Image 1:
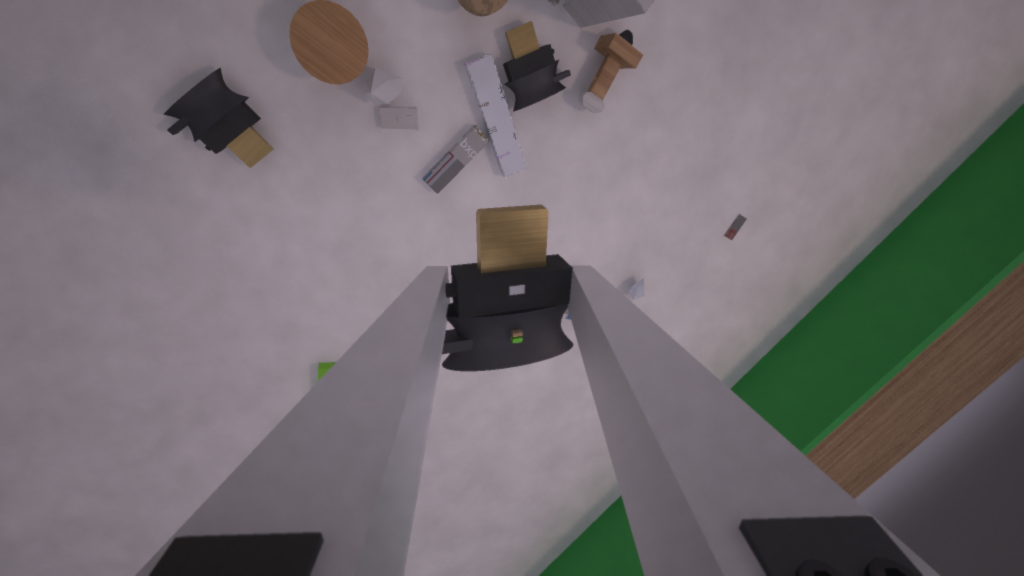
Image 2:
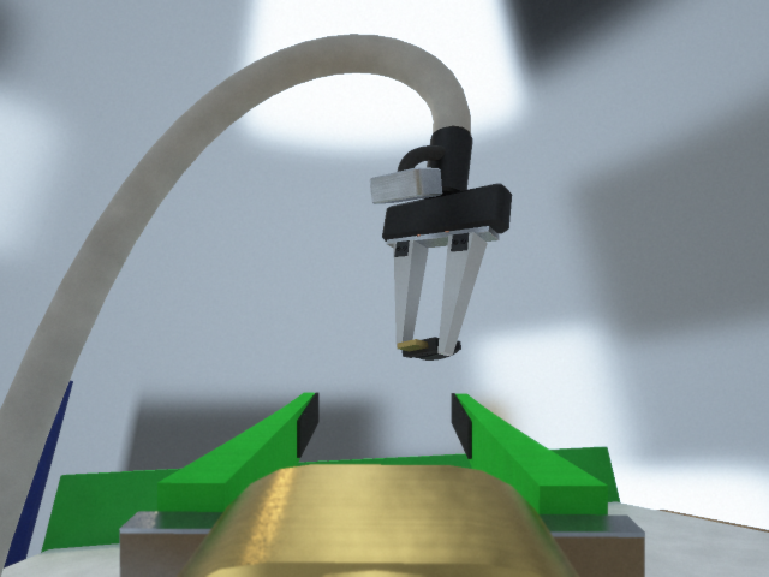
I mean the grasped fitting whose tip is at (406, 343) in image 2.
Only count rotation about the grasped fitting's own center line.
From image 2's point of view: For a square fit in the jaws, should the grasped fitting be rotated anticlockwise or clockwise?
clockwise
